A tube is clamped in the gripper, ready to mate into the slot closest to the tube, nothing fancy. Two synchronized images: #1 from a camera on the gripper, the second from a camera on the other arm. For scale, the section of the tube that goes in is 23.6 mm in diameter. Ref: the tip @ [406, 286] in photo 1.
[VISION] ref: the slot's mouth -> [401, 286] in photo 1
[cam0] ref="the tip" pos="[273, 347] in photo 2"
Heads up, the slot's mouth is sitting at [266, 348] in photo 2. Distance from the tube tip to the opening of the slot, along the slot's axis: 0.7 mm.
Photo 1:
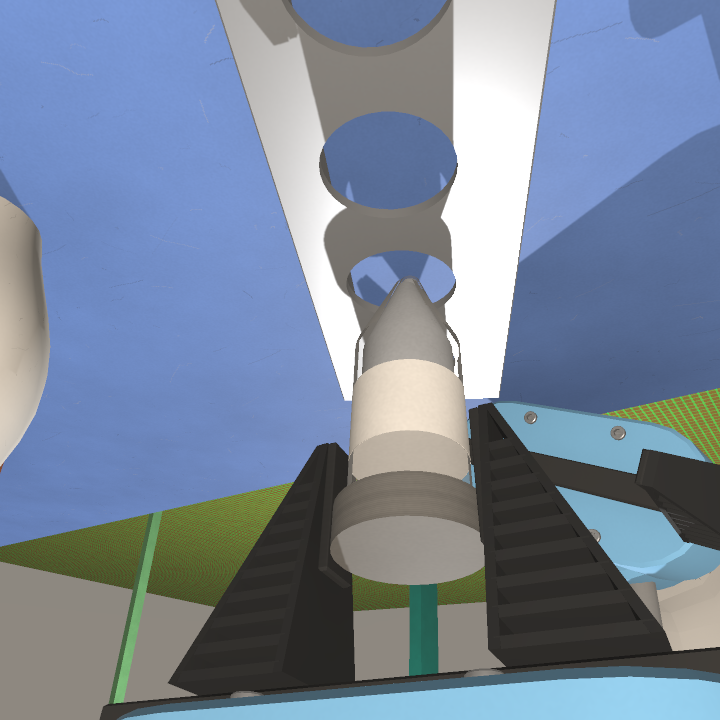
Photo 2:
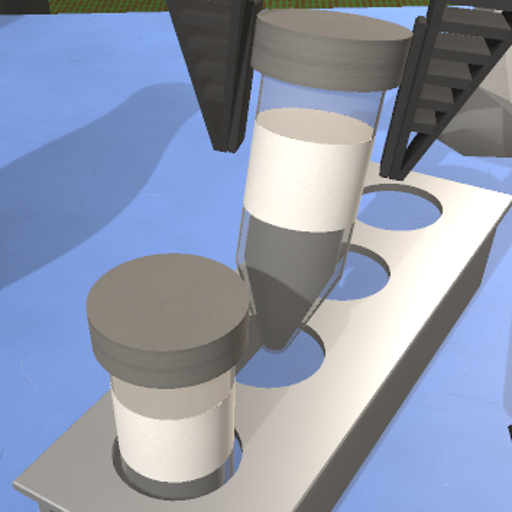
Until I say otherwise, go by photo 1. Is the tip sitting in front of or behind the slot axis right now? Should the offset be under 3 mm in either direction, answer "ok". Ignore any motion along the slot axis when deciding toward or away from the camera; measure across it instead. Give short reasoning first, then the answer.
Photo 1: tip at [406, 286], slot at [401, 286]
Photo 2: tip at [273, 347], slot at [266, 348]
Let g be the gap along the axis, d the offset away from photo 1's camera, and s the offset to the right in photo 1
s ≈ 1.4 mm
In photo 1 it looks 0.2 mm out along the axis: 0.8 g + 0.6 d = 0.2
In photo 2 it looks 0.4 mm out along the axis: 0.77 g - 0.55 d - 0.33 s = 0.4
Solving: g = 0.7 mm, d = -0.6 mm
Answer: ok
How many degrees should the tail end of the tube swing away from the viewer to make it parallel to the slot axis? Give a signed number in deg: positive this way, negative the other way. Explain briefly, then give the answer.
If it were straight, the tube would be seen about 53° from end-on
It's seen about 42° from end-on
Its tail end leans 53 - 42 = 11° toward the viewer, so its tip points away from the viewer
Answer: 11
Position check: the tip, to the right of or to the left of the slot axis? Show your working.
Tip at [406, 286], slot at [401, 286]
Gap along the axis ≈ 0.7 mm
Pushed straight in, it lands at [406, 284]
Its miss has a component of 5.5 px to the right
Scale that way ≈ 4.04 px/mm
Offset = 5.5 / 4.04 = 1.4 mm
Answer: Right
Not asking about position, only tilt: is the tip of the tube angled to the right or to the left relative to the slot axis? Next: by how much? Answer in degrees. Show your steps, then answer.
Tip at [406, 286]
50 mm back along its center line: [409, 460]
If it were straight, that would be at [405, 481]
The difference has a component of 3.5 px to the right
At about 4.98 px/mm, that's 3.5 / 4.98 = 0.7 mm
Its tail end leans asin(0.7 / 50) = 1° that way, so its tip points to the left
Answer: 1 degree left
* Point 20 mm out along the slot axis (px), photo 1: [400, 355]
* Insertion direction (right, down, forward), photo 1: [0.04, -0.86, 0.50]
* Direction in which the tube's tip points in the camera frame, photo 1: [0.04, -0.75, 0.66]
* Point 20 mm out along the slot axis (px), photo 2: [270, 278]
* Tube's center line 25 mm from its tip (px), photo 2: [291, 248]
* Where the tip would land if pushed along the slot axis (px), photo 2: [273, 349]
